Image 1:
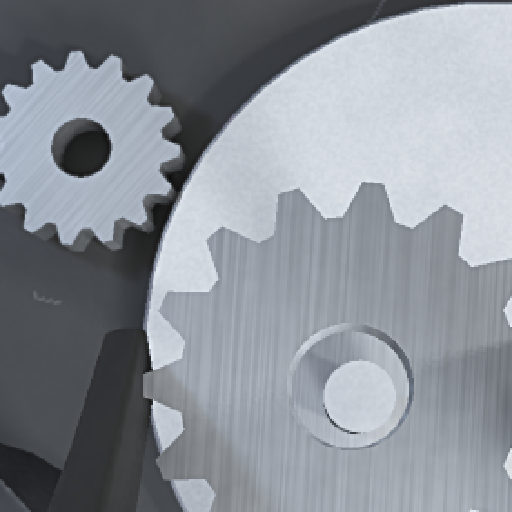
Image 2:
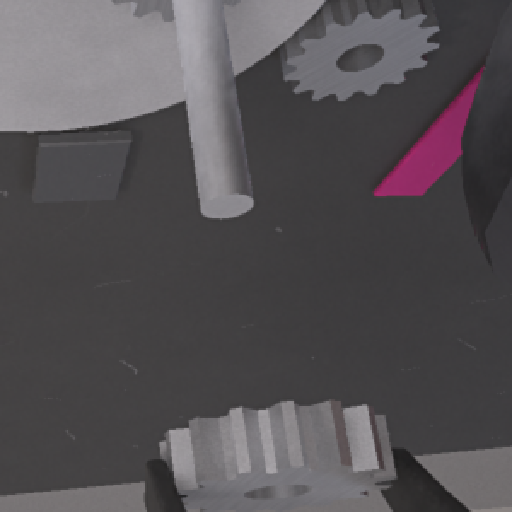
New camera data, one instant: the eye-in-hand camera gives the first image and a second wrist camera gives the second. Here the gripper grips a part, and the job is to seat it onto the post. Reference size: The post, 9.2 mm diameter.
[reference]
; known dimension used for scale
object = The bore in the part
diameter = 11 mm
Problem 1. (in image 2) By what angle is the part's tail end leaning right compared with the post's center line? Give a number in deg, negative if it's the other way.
0
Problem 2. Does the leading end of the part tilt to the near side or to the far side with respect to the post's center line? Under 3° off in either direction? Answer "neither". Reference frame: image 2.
neither
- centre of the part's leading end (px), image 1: (350, 389)
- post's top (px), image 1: (359, 396)
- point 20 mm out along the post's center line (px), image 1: (361, 393)
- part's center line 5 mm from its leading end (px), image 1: (350, 388)
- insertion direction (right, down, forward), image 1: [0.00, 0.06, 1.00]
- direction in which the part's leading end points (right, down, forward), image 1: [0.00, 0.06, 1.00]
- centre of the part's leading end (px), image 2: (269, 433)
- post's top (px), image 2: (227, 206)
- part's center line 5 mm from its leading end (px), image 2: (273, 462)
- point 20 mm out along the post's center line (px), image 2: (242, 309)
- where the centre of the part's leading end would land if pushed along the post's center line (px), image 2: (235, 206)
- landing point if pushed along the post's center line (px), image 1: (348, 397)
